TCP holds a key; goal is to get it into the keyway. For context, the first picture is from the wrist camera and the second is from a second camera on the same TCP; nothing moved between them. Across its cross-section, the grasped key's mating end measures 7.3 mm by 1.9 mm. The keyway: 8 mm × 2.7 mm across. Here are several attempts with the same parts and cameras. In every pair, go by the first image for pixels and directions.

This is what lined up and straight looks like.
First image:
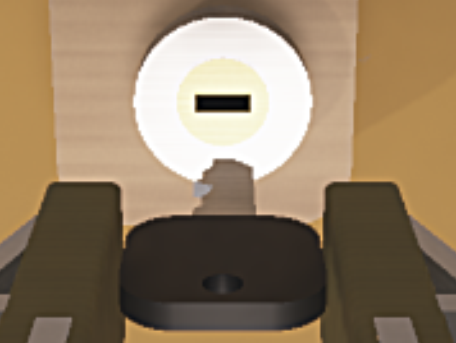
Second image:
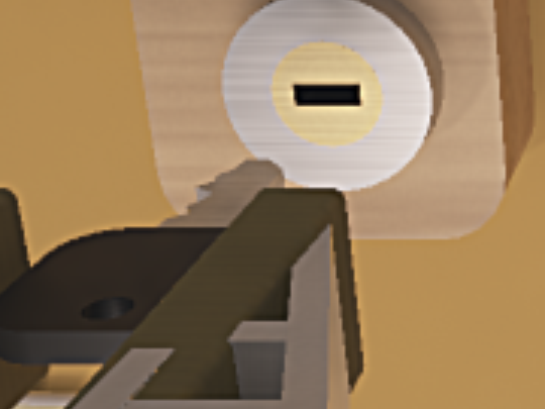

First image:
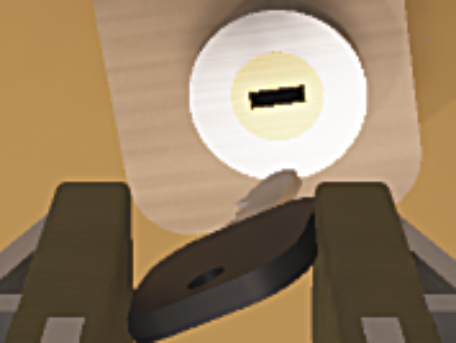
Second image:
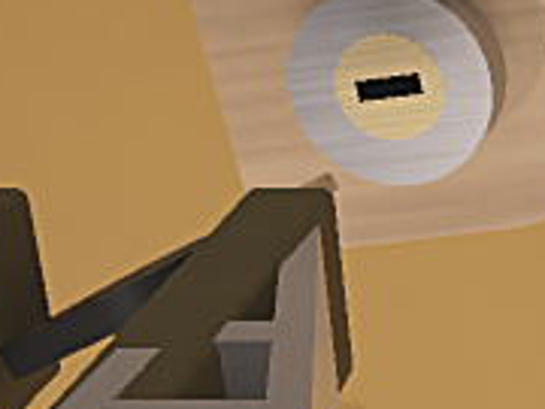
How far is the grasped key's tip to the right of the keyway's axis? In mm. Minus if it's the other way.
1.1
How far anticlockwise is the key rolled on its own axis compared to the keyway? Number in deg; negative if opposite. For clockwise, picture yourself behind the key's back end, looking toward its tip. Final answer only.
19
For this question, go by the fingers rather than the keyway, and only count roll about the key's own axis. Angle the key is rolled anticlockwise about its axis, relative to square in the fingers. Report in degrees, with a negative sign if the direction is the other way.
27
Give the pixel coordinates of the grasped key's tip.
(277, 179)

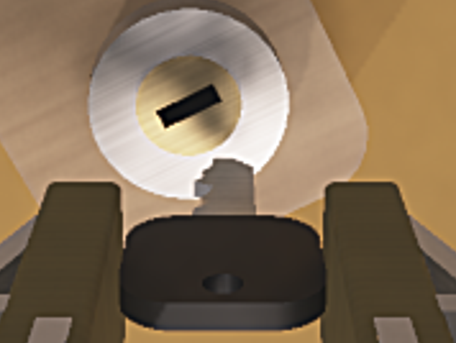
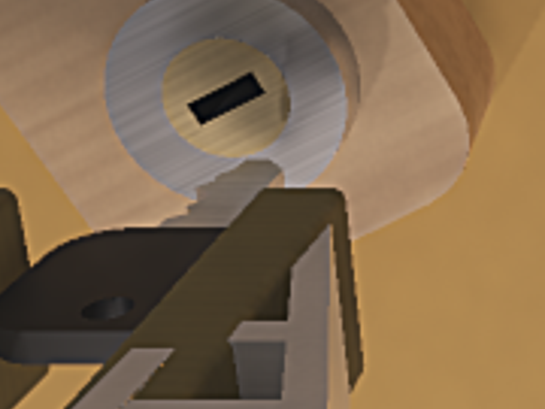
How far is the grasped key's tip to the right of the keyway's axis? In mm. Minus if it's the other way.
3.2
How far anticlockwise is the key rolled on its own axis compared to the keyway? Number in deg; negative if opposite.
-26
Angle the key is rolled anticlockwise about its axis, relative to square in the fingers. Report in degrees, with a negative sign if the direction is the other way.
0
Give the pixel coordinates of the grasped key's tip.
(222, 164)

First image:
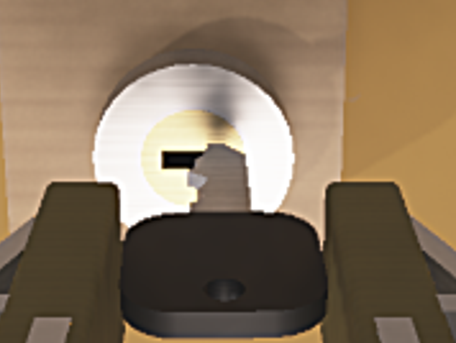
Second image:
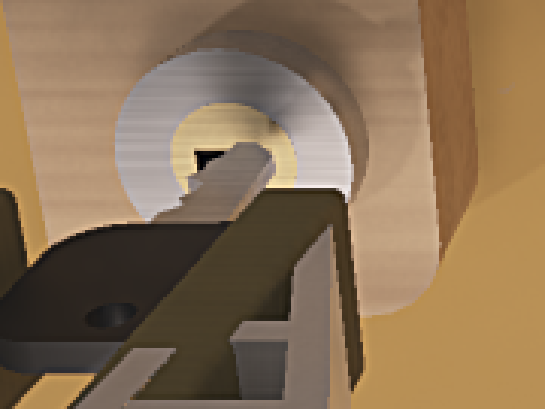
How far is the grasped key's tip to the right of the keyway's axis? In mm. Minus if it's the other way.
2.7
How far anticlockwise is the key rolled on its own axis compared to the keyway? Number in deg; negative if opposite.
0
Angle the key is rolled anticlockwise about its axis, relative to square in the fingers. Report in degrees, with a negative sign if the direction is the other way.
0
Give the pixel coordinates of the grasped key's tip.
(215, 150)

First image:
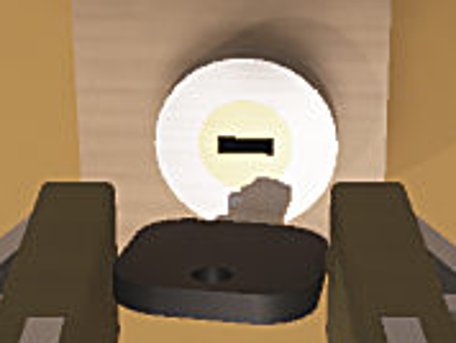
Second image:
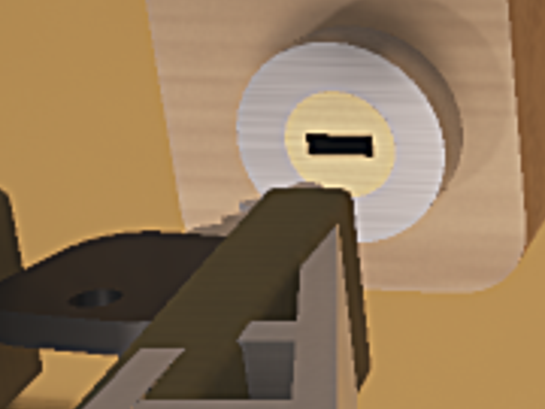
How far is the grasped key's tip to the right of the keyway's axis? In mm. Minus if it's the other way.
3.7
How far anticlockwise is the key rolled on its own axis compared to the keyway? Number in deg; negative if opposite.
-1
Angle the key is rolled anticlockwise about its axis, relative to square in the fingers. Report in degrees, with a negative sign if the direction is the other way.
-1
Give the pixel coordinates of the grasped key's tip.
(266, 184)
